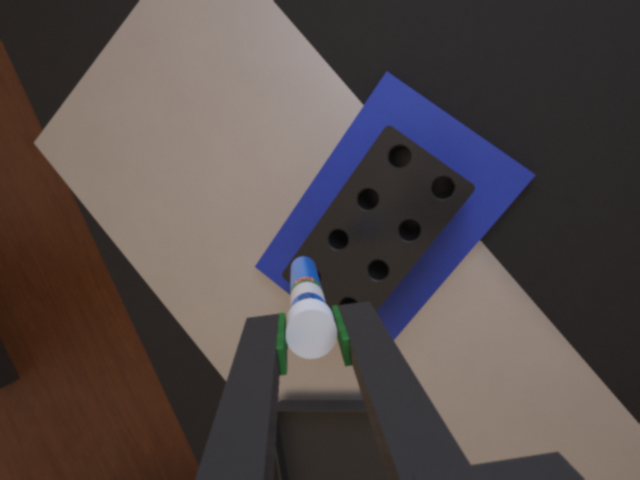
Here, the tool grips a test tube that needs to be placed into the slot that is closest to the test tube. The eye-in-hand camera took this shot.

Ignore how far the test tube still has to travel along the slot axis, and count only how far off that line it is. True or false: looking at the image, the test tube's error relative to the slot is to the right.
False
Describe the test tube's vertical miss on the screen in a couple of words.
Too far down
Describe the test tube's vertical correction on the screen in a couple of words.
Move it up
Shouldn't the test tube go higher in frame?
Yes
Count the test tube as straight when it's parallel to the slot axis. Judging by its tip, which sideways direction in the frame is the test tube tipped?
Left
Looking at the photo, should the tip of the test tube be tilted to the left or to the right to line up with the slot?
To the right.
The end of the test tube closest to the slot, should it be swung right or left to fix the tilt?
It should be swung right.
